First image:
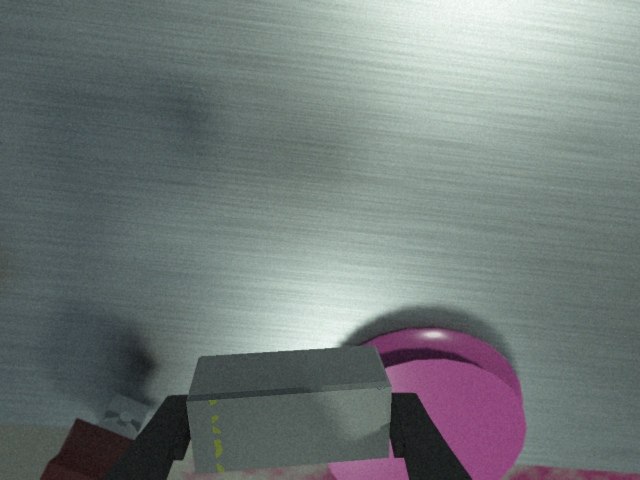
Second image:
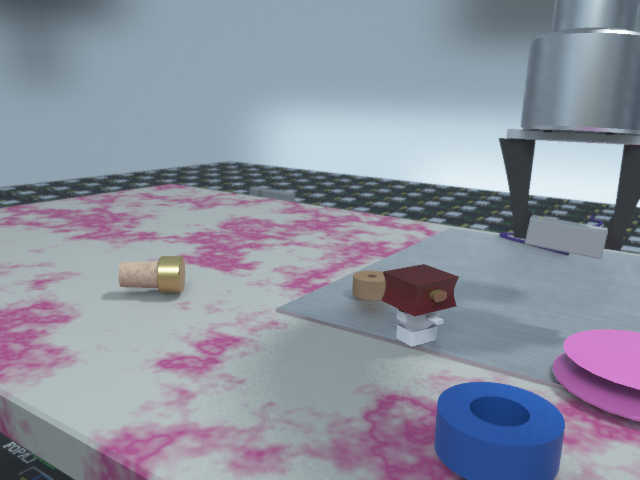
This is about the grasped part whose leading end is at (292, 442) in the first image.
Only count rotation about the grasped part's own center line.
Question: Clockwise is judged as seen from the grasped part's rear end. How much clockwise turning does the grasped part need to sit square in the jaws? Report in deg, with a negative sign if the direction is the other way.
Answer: 5
